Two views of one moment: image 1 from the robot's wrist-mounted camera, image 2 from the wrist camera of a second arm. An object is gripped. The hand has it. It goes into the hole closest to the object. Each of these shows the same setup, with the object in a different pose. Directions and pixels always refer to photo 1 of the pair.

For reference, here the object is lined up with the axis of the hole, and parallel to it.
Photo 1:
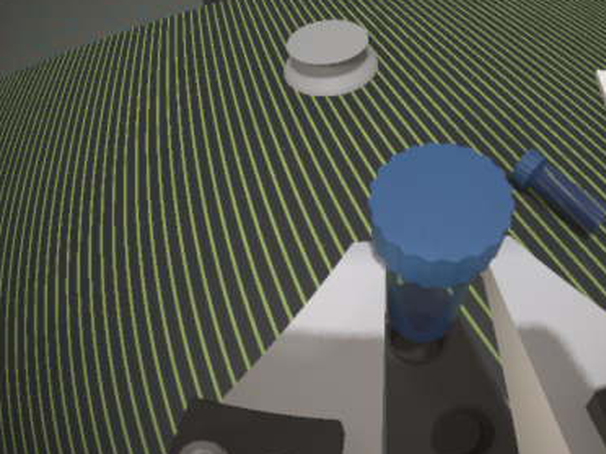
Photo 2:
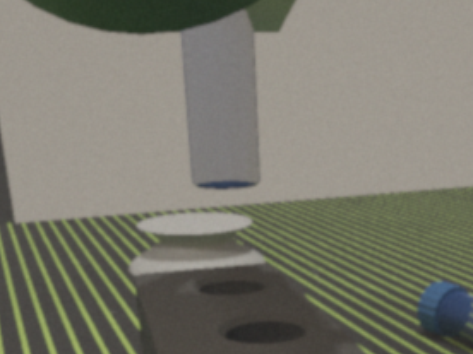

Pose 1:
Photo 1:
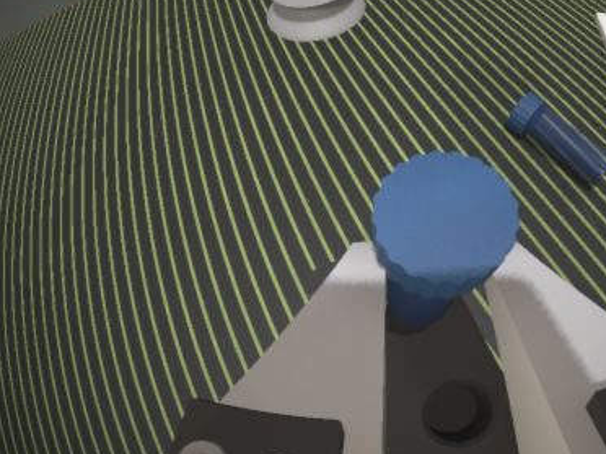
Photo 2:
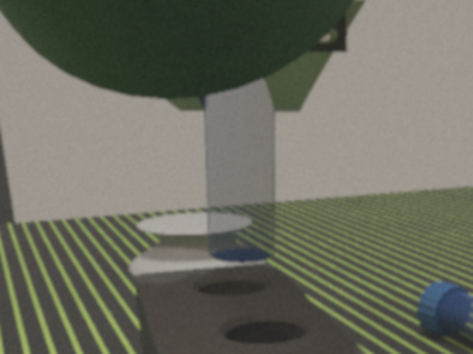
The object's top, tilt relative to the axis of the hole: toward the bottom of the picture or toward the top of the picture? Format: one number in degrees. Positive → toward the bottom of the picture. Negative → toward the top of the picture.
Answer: 0
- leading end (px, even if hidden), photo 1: [417, 296]
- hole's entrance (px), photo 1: [406, 301]
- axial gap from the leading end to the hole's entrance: 8.8 mm

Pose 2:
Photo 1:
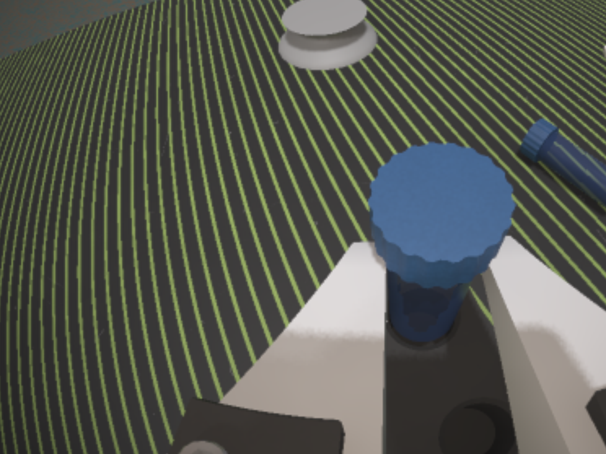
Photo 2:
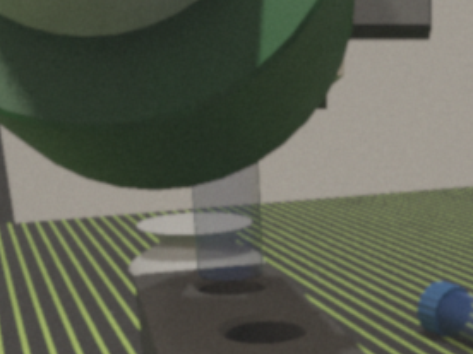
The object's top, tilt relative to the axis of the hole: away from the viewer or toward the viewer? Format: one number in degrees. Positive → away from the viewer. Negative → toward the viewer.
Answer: 0
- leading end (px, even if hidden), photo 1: [422, 312]
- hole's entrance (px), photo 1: [422, 315]
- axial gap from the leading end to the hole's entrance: 2.9 mm

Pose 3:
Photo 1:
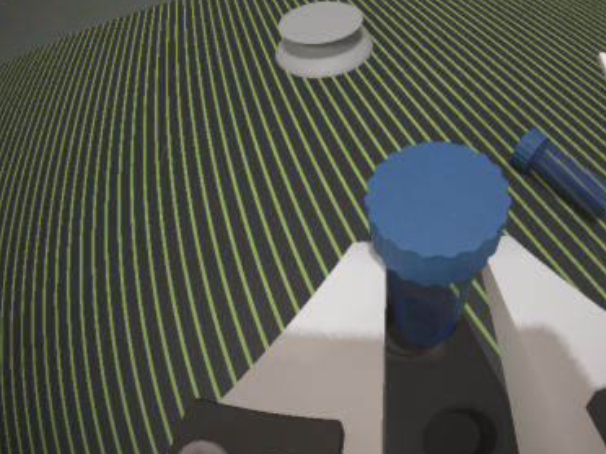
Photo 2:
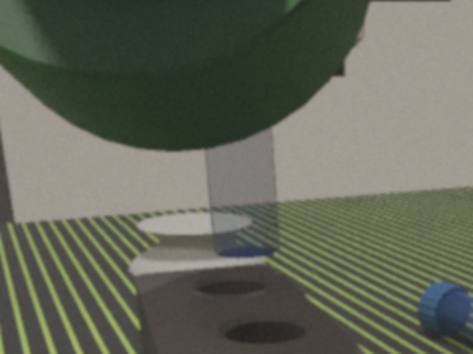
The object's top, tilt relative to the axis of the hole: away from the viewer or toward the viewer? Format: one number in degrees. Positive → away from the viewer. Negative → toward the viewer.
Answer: +1
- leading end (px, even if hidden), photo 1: [427, 316]
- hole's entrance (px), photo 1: [409, 323]
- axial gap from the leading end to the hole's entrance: 9.8 mm
